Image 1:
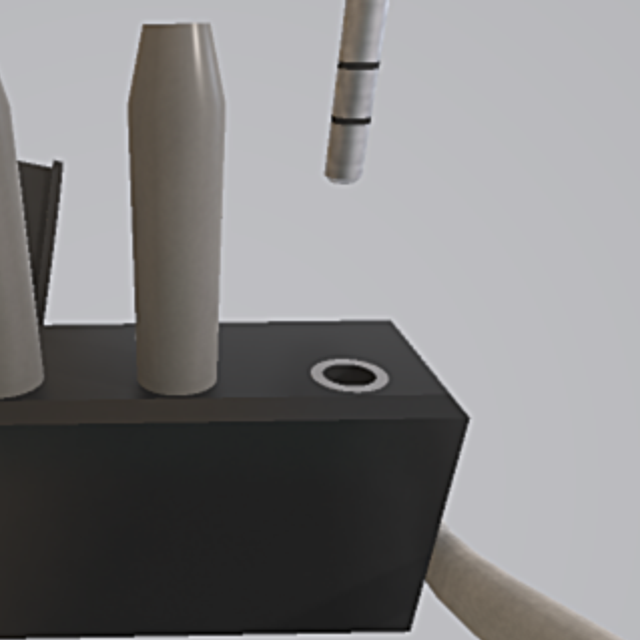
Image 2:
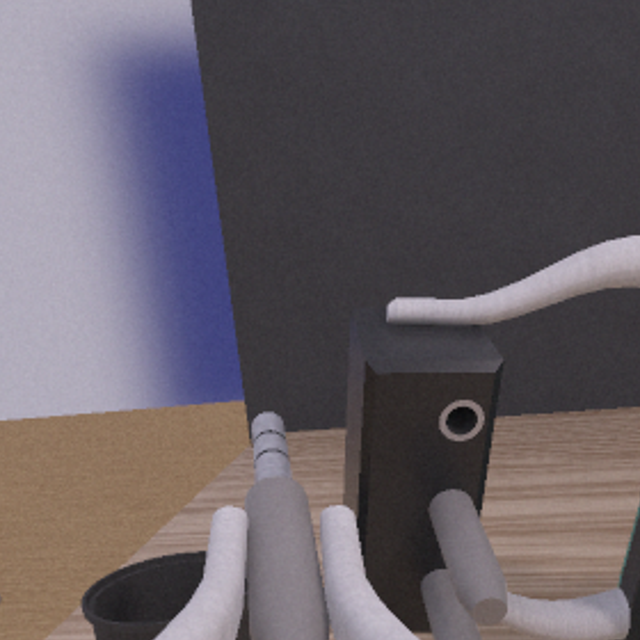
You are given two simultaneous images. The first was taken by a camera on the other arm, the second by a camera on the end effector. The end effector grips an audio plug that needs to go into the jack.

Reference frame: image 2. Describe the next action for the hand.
Swing the audio plug's rear end 3.2° left, pivoting on its leading end. Move the audio plug 39 mm right and 18 mm farther from the camera. Then push it straight in.

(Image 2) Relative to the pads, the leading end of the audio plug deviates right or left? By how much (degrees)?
left, 3.4°
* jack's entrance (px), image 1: (349, 375)
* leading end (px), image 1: (342, 180)
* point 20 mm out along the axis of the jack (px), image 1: (374, 215)
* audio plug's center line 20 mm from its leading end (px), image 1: (361, 40)
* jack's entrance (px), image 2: (461, 420)
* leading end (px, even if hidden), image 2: (267, 425)
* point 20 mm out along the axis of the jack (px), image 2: (482, 463)
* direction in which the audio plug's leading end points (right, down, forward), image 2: [-0.08, -0.51, 0.86]
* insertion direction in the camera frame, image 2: [-0.02, -0.51, 0.86]
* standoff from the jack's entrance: 16 mm
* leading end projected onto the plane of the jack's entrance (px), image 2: (268, 393)
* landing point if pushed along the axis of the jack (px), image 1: (330, 275)

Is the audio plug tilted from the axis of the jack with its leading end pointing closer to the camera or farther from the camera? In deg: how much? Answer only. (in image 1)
farther, 3.3°

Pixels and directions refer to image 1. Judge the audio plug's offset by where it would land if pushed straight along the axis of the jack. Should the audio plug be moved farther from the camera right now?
No
